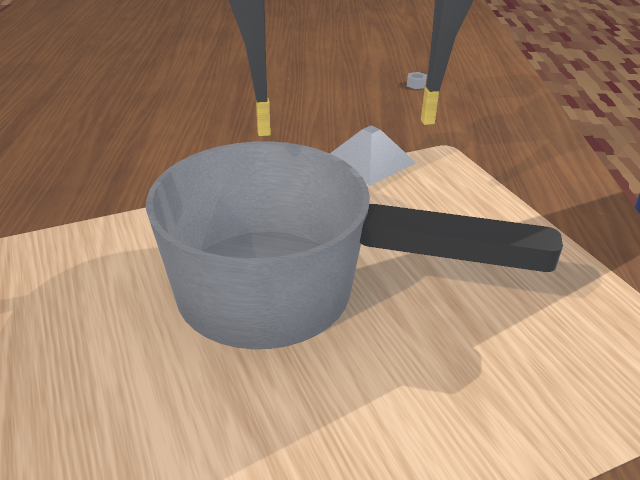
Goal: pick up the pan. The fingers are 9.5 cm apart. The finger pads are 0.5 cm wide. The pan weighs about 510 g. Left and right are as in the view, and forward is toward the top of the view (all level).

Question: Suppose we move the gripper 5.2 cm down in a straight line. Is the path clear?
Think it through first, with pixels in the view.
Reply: Path of the gripper's tip: (347, 127) to (344, 199)
Height above the table: 8.5 cm to 3.3 cm
Nothing is in the way.
Answer: Yes.
